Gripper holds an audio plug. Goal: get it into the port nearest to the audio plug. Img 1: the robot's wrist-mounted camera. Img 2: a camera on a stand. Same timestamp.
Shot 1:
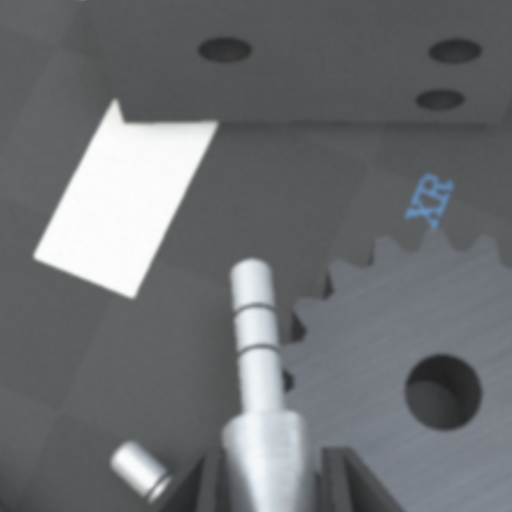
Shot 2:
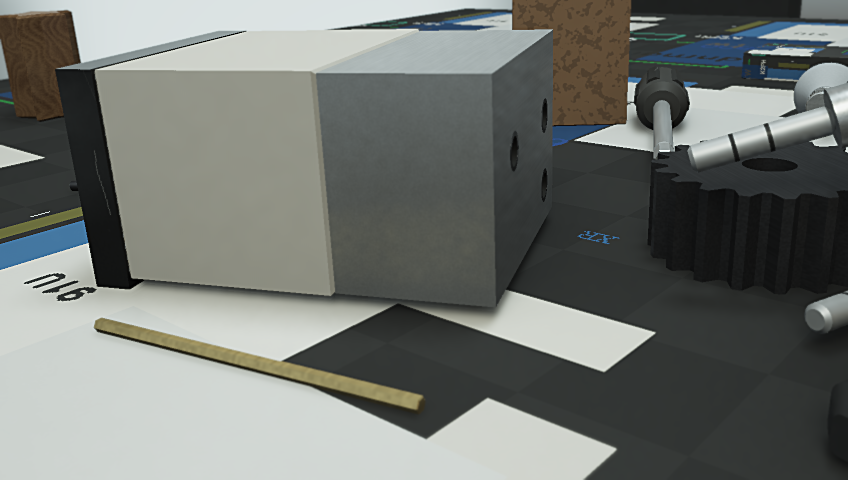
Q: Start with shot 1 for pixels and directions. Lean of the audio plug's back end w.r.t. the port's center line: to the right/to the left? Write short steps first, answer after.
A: Tip at (250, 267)
30 mm back along its center line: (266, 431)
If it were straight, that would be at (251, 451)
The difference has a component of 13.7 px to the right
At about 6.54 px/mm, that's 13.7 / 6.54 = 2.1 mm
Its back end leans asin(2.1 / 30) = 4° that way, so its tip points to the left
So: right
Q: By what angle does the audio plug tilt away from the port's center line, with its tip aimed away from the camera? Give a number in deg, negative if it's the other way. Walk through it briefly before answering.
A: If it were straight, the audio plug would be seen about 73° from end-on
It's seen about 54° from end-on
Its back end leans 73 - 54 = 19° nearer to the camera, so its tip points further from the camera
So: 19
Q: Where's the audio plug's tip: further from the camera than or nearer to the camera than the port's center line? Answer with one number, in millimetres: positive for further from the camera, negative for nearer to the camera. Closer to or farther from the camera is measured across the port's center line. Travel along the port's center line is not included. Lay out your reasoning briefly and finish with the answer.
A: Shot 1: tip at (250, 267), port at (224, 49)
Shot 2: tip at (690, 160), port at (514, 151)
Let g be the gap along the axis, d the offset away from shot 1's camera, and s the offset to the right in shot 1
s ≈ 4.3 mm
In shot 1 it looks 35.2 mm out along the axis: 0.88 g + 0.47 d - 0.01 s = 35.2
In shot 2 it looks 0.7 mm across the axis (down is positive): 0.97 d - 0.22 s = 0.7
Solving: g = 39.1 mm, d = 1.7 mm
So: 1.7
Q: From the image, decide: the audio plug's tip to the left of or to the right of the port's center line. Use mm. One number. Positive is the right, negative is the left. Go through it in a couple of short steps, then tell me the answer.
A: Tip at (250, 267), port at (224, 49)
Gap along the axis ≈ 39.0 mm
Pushed straight in, it lands at (250, 54)
Its miss has a component of 25.1 px to the right
Scale that way ≈ 5.85 px/mm
Offset = 25.1 / 5.85 = 4.3 mm
So: 4.3
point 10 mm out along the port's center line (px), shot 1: (224, 101)
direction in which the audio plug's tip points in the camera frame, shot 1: [-0.09, -0.90, 0.42]
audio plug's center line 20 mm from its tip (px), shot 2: (783, 133)
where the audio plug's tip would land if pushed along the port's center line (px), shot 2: (518, 154)
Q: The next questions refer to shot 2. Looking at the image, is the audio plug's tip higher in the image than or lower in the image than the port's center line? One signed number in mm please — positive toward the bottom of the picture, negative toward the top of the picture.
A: 0.7
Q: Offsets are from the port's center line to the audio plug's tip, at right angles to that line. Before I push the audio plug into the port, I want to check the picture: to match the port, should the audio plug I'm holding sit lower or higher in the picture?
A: higher
